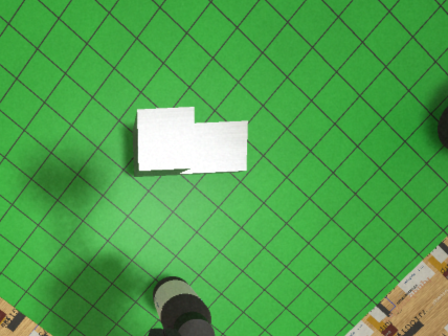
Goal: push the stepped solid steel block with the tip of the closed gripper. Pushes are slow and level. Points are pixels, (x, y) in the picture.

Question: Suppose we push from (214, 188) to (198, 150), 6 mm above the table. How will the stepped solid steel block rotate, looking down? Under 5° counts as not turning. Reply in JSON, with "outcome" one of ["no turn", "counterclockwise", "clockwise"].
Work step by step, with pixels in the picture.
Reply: In the picture, it goes mostly up.
The center of mass is at (174, 147). Projected to the push's height, it's at (170, 151).
The push's line passes right of the center of mass.
Pushing up, right of the center of mass, turns it counterclockwise.
Answer: {"outcome": "counterclockwise"}
